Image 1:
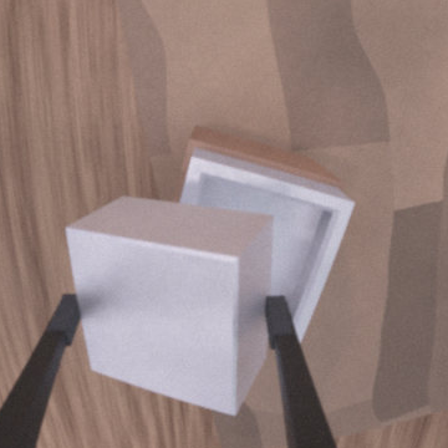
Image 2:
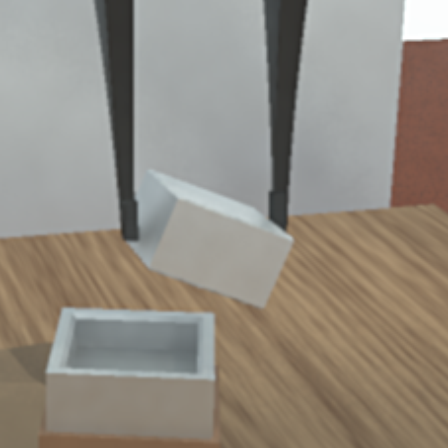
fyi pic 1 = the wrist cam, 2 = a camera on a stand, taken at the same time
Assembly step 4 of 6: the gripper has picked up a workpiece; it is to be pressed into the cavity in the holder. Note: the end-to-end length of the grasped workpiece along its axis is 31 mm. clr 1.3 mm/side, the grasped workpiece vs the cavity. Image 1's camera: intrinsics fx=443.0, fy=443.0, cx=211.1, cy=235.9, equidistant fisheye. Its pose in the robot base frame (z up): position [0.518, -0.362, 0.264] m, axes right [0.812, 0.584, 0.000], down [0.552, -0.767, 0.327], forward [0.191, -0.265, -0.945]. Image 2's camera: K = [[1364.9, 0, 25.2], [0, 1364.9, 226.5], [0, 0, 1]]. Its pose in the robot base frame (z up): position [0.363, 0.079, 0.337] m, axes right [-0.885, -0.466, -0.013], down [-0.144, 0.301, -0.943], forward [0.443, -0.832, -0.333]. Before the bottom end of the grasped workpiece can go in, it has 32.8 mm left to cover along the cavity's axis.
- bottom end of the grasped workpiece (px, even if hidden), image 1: (196, 277)
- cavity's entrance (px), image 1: (251, 258)
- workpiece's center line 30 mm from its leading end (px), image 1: (150, 325)
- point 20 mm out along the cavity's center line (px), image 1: (256, 278)
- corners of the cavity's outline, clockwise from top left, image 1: (204, 178), (334, 213), (291, 327), (171, 299)
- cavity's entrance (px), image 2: (134, 341)
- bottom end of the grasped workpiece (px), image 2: (188, 271)
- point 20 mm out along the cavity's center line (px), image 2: (134, 297)
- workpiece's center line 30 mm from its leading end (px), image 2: (217, 204)
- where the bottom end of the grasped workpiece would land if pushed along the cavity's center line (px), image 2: (186, 344)
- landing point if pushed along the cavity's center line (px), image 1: (199, 243)
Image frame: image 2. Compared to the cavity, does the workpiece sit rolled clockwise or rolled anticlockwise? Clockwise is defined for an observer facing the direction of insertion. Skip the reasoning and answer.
anticlockwise
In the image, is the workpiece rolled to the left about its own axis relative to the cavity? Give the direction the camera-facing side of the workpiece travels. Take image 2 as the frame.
no
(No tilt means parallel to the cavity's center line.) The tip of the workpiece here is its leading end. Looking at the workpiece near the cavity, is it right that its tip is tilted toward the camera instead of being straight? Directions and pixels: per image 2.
Yes
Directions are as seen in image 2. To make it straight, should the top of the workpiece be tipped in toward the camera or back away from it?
It should be tipped 10.3 degrees in toward the camera.
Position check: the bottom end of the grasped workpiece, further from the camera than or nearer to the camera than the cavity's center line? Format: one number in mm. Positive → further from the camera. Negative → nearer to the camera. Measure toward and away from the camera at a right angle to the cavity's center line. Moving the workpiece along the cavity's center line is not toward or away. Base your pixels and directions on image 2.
-1
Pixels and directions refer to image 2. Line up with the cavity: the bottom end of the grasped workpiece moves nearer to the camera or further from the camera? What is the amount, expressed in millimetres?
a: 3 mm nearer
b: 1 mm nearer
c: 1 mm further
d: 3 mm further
c
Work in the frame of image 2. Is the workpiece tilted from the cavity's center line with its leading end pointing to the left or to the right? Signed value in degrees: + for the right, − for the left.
-21.5
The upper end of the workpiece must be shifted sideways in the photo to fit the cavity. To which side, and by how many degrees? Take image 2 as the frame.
Left, 21.5°
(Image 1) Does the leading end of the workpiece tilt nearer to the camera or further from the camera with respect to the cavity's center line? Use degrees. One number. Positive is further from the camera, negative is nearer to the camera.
-2.4
